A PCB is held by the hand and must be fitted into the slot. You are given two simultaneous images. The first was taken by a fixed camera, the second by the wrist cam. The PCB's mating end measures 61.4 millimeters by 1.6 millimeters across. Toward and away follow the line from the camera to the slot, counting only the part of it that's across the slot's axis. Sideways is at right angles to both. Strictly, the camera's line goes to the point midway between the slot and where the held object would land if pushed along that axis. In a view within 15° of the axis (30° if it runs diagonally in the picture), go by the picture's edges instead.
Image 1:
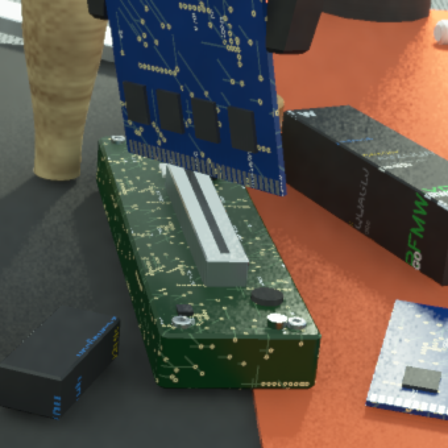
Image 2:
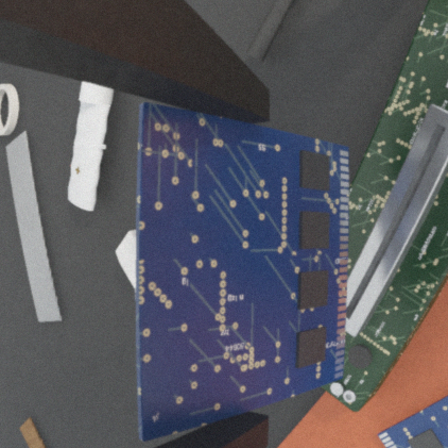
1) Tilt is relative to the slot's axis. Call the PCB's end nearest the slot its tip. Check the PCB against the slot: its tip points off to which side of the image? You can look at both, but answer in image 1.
Right

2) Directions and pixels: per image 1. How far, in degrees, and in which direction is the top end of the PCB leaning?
12° to the left

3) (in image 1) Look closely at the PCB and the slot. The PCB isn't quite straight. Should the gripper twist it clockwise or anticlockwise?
clockwise

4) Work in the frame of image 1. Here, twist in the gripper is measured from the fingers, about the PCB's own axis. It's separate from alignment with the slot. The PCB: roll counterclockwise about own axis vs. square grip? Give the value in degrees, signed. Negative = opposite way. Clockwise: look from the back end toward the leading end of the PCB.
-1

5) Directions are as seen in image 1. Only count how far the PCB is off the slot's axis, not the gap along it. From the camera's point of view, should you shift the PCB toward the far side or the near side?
The far side

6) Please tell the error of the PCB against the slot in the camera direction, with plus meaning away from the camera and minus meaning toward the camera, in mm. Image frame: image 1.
-11.5 mm
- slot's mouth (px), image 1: (205, 207)
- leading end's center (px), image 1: (203, 172)
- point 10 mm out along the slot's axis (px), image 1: (208, 171)
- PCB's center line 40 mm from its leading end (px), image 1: (183, 16)
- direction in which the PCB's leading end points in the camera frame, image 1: [0.12, 0.89, 0.45]
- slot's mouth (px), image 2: (393, 228)
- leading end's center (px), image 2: (345, 264)
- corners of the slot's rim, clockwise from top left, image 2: (437, 124), (445, 128), (349, 319), (343, 314)
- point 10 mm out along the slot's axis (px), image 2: (379, 233)
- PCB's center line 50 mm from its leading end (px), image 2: (192, 274)
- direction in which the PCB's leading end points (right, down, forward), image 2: [0.75, 0.01, 0.67]
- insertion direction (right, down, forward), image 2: [0.63, -0.13, 0.77]
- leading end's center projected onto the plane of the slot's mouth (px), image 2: (366, 255)
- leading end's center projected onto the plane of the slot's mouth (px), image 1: (198, 223)
